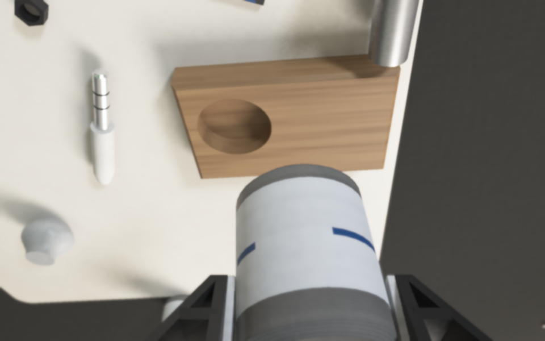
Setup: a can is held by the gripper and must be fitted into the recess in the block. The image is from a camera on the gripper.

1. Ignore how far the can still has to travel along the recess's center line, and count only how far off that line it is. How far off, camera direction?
39.6 mm too close to the camera.

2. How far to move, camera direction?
39.6 mm away from the camera.

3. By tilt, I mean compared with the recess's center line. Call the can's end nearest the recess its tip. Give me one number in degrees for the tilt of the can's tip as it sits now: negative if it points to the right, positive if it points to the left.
+3.5°

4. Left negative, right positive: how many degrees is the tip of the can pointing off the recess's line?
-3.5°

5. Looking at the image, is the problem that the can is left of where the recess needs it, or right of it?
It's right of it.
